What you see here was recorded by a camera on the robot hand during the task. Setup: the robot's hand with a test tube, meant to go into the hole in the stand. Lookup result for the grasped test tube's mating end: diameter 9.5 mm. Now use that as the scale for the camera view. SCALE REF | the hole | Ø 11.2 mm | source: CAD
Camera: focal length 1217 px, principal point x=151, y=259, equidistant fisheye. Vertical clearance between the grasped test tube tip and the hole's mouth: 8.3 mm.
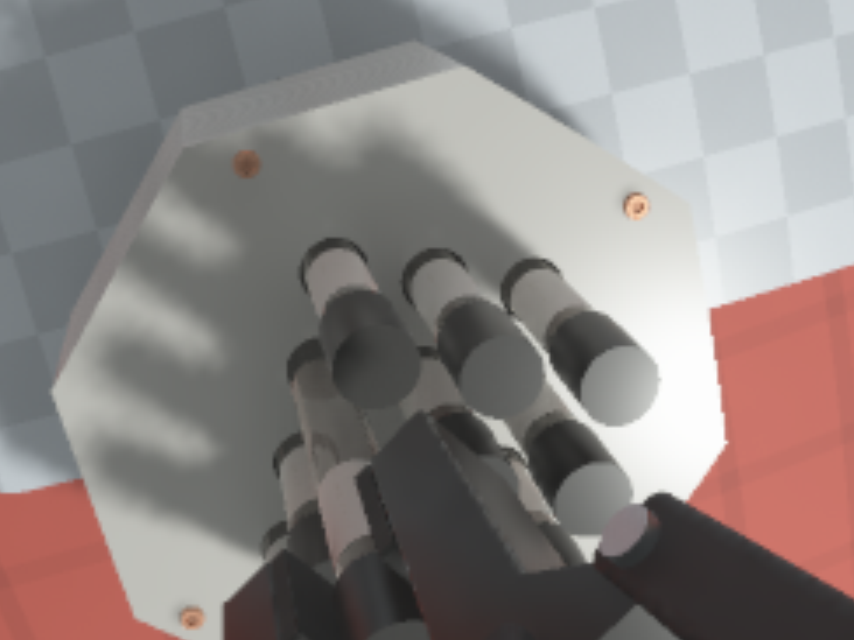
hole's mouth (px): x=320, y=369
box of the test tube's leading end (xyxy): [294, 358, 348, 409]
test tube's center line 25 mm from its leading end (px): x=342, y=451
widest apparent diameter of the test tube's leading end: 55 px
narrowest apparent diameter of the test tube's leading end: 50 px
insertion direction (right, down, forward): [0.02, -0.27, 0.96]
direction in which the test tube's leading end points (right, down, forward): [0.02, -0.27, 0.96]
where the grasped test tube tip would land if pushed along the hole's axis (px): x=316, y=365
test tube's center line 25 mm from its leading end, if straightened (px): x=342, y=451
